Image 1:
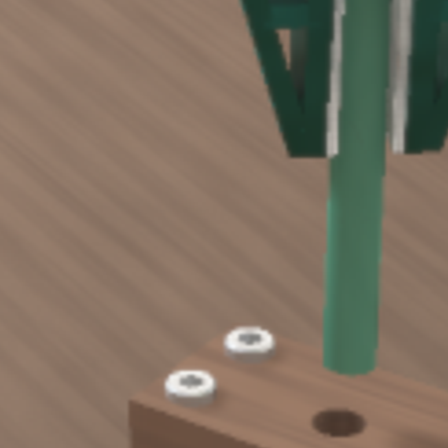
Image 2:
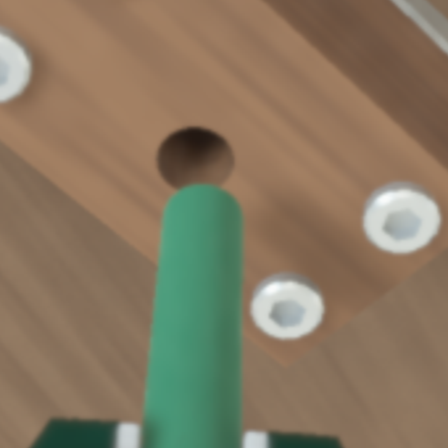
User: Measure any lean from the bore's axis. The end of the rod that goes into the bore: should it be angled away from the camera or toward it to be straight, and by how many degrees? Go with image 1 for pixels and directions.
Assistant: Away from the camera, 2°
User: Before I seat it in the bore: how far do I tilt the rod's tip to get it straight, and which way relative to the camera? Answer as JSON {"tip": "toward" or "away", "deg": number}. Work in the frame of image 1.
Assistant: {"tip": "away", "deg": 2}
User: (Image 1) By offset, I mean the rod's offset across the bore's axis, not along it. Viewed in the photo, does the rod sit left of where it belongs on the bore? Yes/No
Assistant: No
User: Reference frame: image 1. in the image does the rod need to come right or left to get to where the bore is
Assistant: left
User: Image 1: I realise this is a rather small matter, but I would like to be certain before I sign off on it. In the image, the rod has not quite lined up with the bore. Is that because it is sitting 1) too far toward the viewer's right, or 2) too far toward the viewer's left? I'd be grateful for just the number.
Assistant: 1
